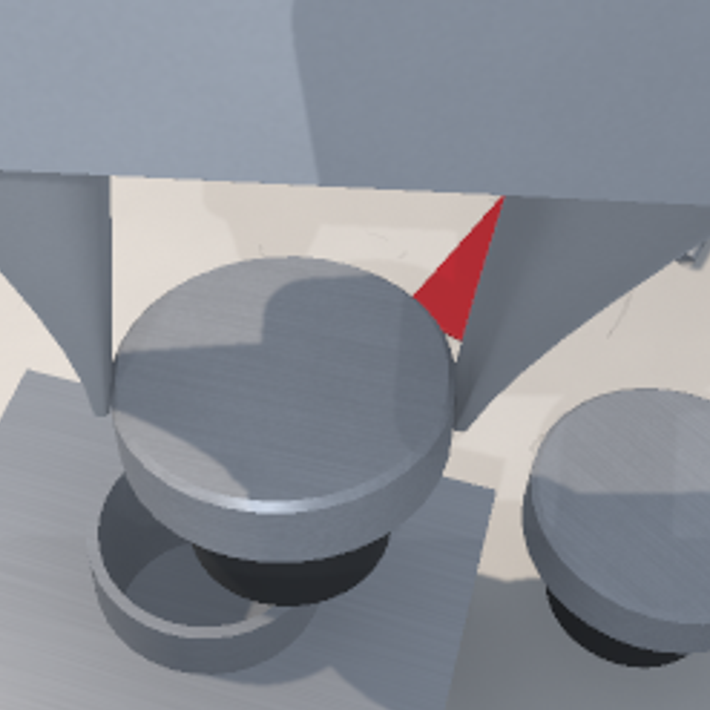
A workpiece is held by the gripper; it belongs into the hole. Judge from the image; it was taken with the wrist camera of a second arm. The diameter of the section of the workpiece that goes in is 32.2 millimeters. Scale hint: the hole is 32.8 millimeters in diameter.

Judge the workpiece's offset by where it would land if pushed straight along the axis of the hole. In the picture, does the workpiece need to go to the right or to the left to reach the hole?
It needs to go to the left.
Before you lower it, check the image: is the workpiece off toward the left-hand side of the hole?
No
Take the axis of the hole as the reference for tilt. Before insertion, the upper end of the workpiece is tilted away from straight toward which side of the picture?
Left
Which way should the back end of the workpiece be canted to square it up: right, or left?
It should be canted right.
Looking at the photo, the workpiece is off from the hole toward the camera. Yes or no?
Yes
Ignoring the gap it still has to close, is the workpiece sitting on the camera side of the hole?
Yes
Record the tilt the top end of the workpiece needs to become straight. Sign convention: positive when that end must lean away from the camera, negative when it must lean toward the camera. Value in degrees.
-5°
